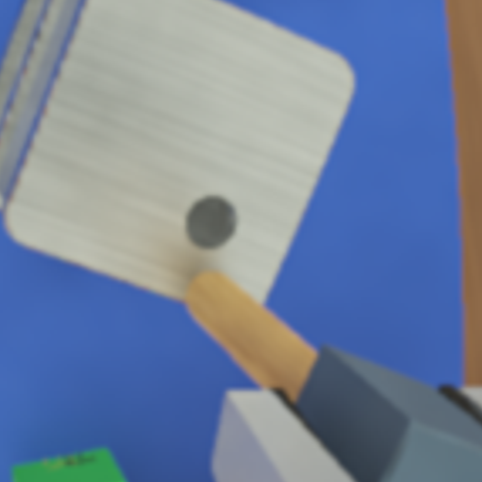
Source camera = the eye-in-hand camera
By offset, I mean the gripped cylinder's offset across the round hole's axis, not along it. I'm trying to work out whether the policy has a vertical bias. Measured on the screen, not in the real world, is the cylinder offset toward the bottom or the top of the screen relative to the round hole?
Bottom
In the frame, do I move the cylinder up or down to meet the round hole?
up
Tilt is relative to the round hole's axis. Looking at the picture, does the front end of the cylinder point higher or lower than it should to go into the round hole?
lower
